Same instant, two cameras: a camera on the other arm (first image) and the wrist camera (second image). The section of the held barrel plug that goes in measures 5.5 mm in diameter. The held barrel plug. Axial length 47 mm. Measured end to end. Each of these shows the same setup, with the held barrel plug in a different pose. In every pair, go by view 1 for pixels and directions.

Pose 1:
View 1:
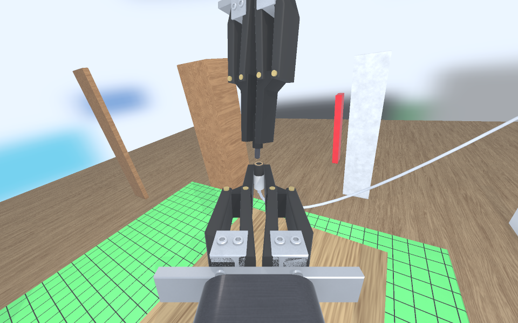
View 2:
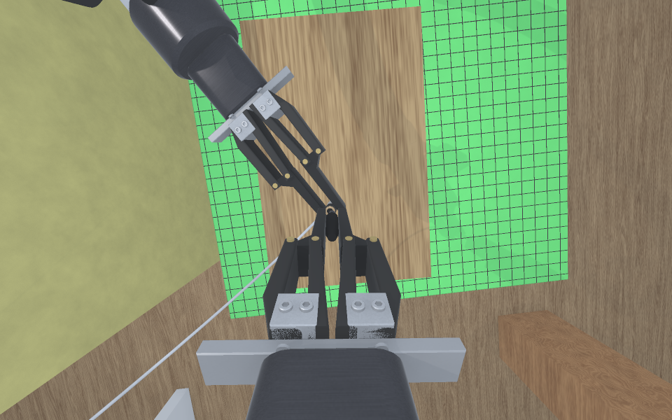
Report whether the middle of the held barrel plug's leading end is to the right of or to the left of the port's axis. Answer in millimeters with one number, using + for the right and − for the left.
-1.6

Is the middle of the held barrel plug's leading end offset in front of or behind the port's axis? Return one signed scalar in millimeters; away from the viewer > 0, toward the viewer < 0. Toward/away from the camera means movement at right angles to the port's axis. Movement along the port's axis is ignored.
+1.7

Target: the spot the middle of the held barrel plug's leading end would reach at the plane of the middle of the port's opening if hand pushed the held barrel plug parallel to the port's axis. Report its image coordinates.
[257, 162]

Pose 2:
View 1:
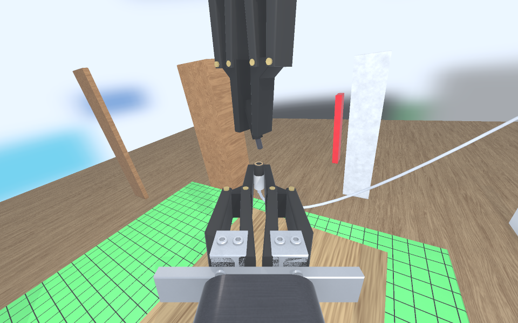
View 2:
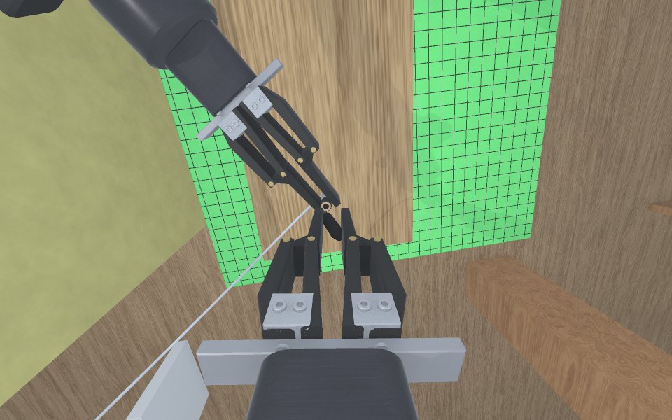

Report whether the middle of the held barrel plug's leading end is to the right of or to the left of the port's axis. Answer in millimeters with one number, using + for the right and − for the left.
+1.8

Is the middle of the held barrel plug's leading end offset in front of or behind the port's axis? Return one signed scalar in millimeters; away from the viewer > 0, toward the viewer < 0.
-1.4

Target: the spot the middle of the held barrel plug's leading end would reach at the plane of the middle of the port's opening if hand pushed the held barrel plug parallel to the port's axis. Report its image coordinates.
[260, 164]

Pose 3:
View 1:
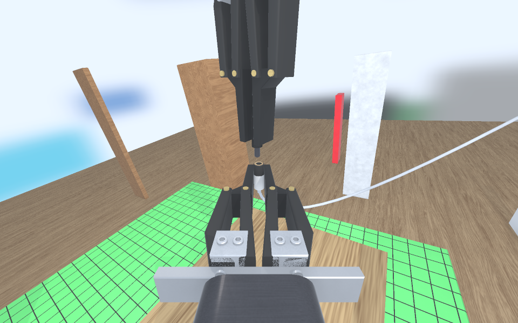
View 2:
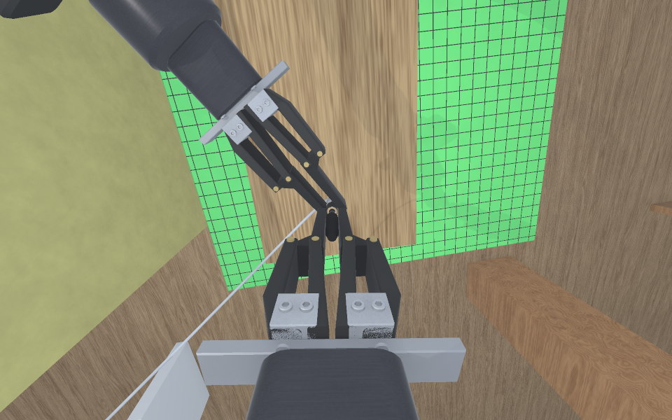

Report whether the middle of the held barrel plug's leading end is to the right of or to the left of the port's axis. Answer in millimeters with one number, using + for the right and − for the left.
-1.4

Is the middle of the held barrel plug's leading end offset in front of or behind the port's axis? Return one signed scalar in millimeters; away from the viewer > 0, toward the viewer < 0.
-1.8

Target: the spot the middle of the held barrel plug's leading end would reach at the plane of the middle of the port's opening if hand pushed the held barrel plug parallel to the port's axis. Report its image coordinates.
[257, 164]

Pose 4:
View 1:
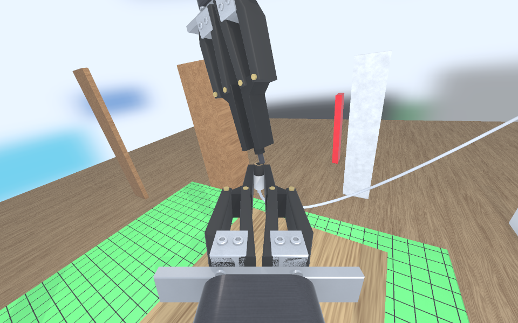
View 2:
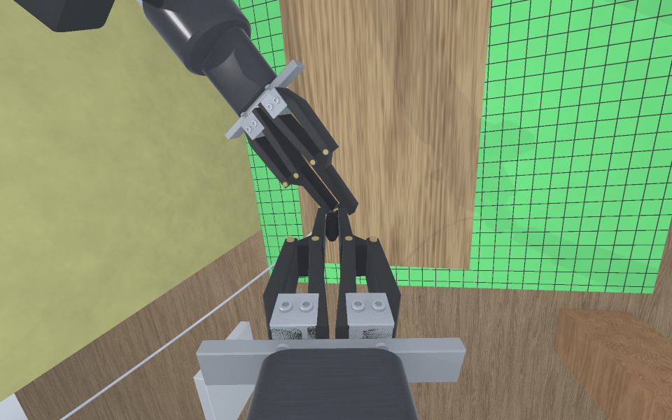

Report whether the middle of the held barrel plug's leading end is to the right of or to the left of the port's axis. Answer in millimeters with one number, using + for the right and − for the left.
+3.8

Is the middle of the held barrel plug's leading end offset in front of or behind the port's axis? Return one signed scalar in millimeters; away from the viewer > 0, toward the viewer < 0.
-3.2

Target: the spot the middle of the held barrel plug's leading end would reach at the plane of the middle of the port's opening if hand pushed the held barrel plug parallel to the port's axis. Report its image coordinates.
[262, 164]

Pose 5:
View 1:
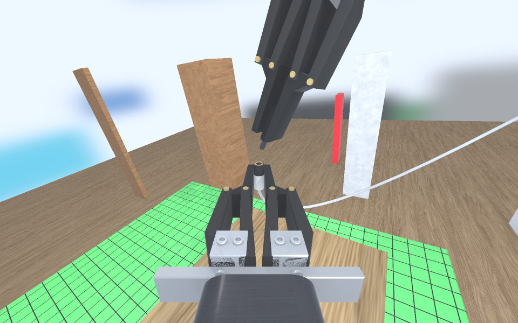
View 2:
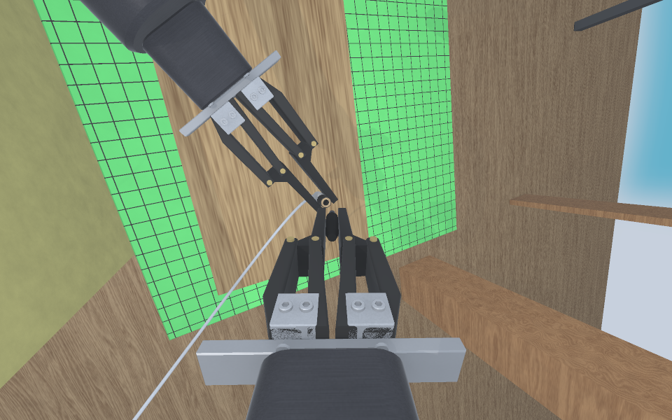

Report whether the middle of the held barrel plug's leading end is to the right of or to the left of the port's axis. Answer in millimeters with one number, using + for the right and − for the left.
+3.0

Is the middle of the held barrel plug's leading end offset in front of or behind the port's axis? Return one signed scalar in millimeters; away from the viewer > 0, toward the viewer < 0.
+5.9

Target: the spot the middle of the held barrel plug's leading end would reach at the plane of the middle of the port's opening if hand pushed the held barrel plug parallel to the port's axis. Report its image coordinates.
[261, 161]

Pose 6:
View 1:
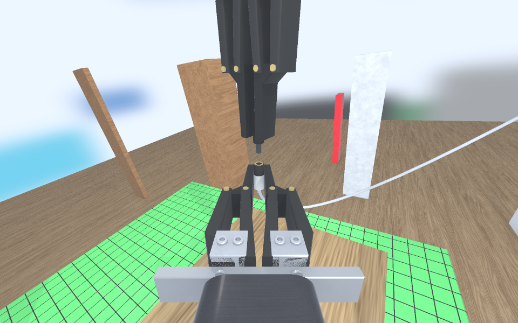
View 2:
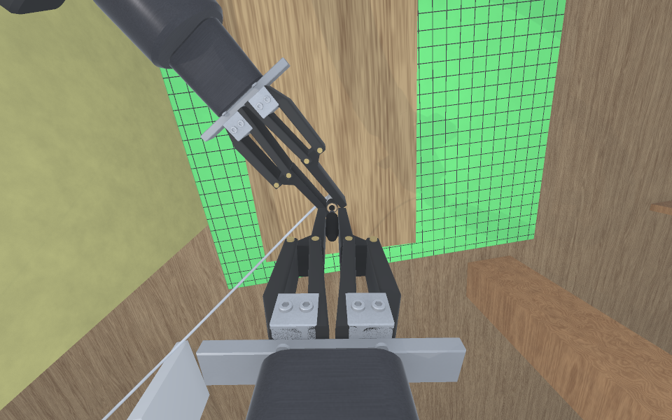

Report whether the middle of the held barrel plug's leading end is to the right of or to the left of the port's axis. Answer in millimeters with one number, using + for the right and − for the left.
0.0

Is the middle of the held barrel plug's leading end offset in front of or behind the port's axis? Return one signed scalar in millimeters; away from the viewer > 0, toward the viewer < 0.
0.0

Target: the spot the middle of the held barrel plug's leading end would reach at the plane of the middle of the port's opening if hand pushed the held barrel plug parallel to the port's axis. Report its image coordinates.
[258, 163]
